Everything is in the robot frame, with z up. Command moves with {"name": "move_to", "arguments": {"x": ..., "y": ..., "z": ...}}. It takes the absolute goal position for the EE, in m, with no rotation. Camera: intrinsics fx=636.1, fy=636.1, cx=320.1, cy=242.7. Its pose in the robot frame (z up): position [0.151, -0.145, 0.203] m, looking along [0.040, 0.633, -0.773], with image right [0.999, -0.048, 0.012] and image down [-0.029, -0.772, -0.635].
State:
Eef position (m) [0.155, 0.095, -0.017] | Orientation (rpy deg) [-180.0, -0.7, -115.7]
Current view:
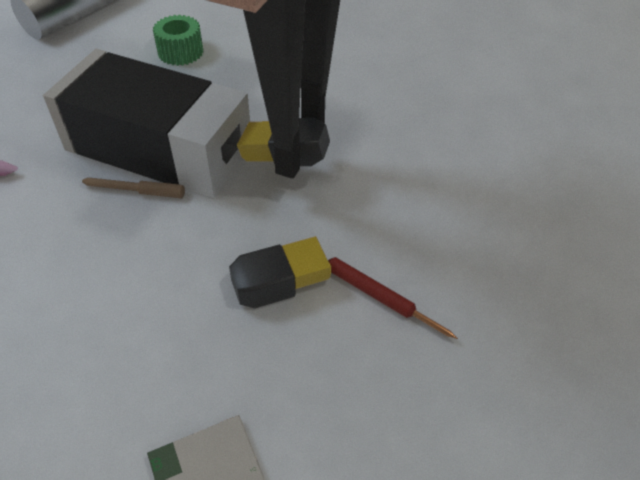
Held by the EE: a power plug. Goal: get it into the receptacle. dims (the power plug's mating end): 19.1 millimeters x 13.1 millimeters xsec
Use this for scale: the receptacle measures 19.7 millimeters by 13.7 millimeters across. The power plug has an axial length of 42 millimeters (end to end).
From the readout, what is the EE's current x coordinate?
0.155
